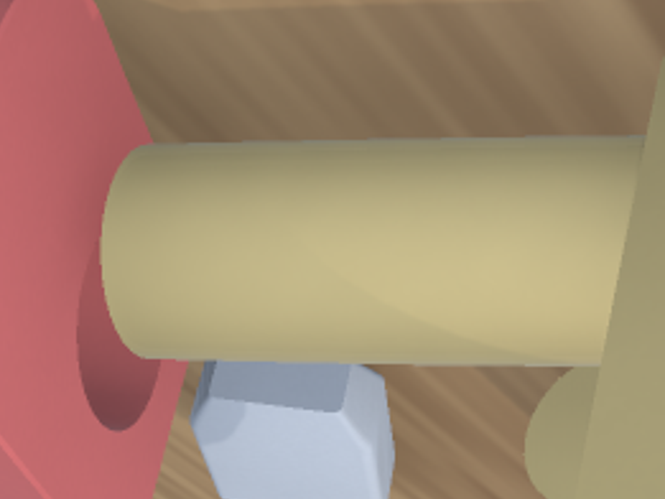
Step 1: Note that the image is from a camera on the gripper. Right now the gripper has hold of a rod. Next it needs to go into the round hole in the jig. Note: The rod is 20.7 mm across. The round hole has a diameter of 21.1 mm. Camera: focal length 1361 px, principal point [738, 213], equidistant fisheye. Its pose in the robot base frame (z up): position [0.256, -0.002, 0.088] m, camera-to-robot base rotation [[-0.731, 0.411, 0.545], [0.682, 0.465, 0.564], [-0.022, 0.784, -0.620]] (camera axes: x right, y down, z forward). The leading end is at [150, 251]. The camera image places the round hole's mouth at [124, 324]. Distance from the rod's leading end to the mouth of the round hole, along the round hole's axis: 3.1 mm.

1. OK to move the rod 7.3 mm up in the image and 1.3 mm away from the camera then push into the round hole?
No. That move goes the wrong way. Tilt the rod's rear end 2° down in the image and 2° away from the camera, pivoting on its leading end. Shift the rod 7.3 mm down in the image and 1.3 mm away from the camera. Then slide it straight in.
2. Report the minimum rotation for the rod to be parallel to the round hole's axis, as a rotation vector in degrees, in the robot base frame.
[0, 0, -3]
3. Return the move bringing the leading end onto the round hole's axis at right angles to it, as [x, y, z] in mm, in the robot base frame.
[3.6, 3.7, 5.3]
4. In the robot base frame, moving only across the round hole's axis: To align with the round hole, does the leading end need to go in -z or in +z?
+z
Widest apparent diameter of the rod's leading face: 213 px
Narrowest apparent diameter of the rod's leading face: 92 px
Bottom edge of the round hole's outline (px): [120, 431]
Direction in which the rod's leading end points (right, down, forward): [-1.00, 0.01, 0.03]
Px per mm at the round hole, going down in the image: 10.2
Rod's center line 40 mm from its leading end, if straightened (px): [553, 269]
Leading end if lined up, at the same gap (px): [151, 326]
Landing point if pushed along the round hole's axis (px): [122, 250]
